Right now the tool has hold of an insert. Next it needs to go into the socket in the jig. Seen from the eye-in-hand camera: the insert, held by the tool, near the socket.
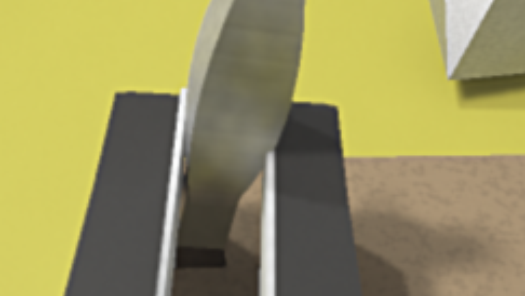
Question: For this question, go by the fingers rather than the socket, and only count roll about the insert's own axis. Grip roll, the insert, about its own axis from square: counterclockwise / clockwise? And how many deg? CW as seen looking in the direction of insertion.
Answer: 8° counterclockwise

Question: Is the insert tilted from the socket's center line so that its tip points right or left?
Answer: left
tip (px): (198, 236)
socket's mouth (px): (197, 254)
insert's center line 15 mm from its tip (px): (230, 116)
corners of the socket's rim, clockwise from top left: (169, 243), (223, 242), (226, 266), (170, 267)
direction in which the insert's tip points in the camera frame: [-0.25, 0.78, 0.57]
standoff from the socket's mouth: 0.25 cm
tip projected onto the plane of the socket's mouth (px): (197, 255)
